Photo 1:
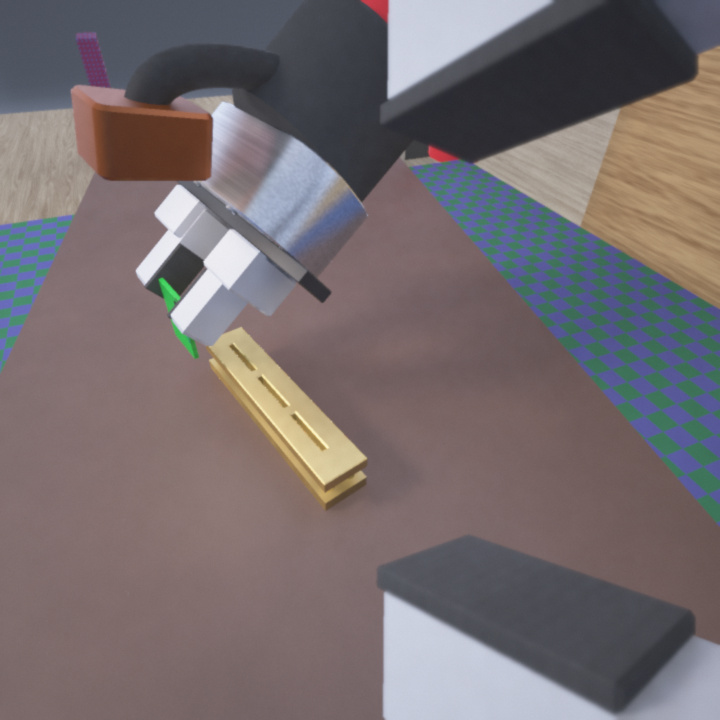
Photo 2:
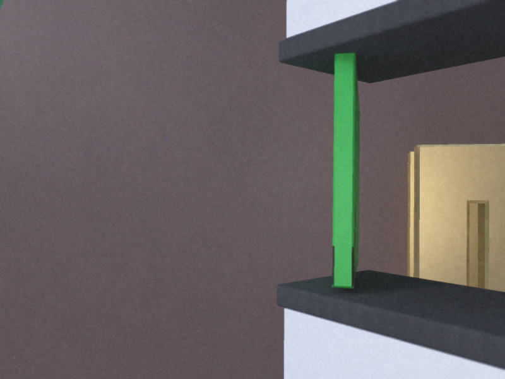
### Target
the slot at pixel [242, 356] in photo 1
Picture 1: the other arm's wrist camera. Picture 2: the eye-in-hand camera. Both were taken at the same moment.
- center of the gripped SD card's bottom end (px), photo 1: (187, 346)
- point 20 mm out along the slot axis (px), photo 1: (236, 324)
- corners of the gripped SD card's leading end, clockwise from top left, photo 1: (175, 335), (179, 333), (199, 357), (195, 359)
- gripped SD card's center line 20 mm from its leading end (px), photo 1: (177, 311)
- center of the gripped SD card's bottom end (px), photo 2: (352, 185)
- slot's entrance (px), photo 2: (477, 275)
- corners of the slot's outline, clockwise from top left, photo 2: (470, 203), (485, 203), (485, 348), (469, 347)
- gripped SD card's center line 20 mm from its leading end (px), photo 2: (348, 177)
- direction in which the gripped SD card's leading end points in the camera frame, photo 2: [0.23, 0.05, 0.97]
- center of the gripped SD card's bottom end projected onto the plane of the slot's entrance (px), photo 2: (353, 186)
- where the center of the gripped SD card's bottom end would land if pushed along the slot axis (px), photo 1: (190, 356)
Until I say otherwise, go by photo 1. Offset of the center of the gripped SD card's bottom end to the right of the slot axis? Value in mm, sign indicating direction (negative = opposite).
-24
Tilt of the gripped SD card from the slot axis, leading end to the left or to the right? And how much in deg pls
1 deg right
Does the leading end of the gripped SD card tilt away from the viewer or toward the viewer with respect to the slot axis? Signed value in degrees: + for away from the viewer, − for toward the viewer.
-1
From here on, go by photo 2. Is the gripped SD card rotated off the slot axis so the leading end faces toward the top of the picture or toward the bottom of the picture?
down
